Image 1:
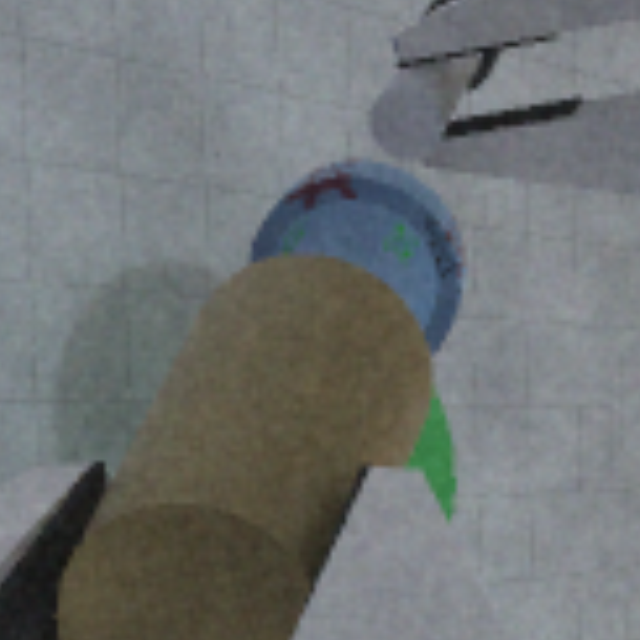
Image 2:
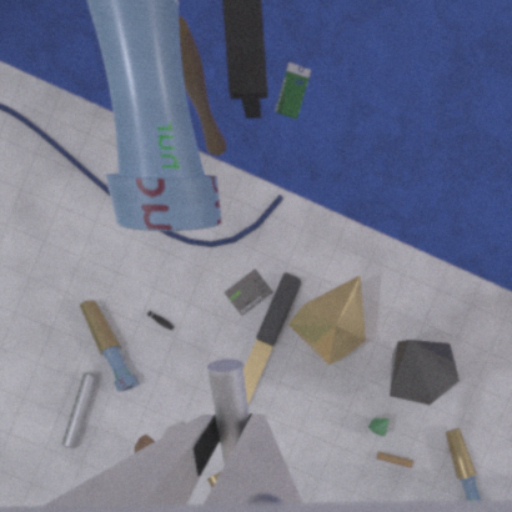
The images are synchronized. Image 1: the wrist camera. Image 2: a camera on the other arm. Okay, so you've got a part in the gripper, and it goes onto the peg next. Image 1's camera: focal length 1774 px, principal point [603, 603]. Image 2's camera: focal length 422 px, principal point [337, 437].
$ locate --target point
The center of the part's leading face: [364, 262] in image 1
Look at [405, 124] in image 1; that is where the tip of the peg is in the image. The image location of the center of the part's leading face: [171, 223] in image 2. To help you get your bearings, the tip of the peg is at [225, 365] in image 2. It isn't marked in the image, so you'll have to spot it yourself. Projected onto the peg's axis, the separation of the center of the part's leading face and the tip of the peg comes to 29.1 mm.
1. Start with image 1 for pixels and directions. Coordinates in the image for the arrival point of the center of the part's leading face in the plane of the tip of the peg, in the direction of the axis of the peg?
[403, 191]

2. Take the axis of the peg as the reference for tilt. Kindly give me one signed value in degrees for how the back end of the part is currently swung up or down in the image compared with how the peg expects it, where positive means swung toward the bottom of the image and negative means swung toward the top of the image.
-2.0°

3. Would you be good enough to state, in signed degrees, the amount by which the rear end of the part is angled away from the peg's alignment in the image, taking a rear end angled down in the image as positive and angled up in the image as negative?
-2.0°

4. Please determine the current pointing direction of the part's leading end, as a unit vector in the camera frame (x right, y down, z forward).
[-0.01, -0.41, 0.91]

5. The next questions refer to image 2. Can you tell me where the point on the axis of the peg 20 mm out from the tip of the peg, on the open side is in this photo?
[211, 274]

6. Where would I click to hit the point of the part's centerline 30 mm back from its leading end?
[135, 13]

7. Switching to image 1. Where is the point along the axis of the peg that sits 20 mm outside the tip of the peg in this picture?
[380, 164]

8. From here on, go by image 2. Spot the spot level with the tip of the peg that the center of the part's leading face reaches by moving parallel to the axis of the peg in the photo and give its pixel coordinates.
[196, 362]

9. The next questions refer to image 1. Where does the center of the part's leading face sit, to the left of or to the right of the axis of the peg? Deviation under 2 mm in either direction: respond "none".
none

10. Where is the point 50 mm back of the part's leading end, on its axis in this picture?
[284, 430]

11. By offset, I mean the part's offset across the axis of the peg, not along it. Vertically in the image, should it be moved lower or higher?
Higher

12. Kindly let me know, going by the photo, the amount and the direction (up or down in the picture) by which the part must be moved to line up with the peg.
Up, 7.3 mm

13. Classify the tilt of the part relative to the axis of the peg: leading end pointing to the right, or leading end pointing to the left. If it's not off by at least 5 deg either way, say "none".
none

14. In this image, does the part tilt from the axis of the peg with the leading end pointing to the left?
Yes

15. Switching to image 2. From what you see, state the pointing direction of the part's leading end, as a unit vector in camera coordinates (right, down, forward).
[-0.03, 0.83, 0.56]

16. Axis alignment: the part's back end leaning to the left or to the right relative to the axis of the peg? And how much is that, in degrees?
Right, 0.8 deg

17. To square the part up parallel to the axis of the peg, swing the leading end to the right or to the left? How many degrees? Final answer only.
Right, 0.8 deg

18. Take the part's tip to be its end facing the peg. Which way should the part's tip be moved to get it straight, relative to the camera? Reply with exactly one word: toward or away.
toward
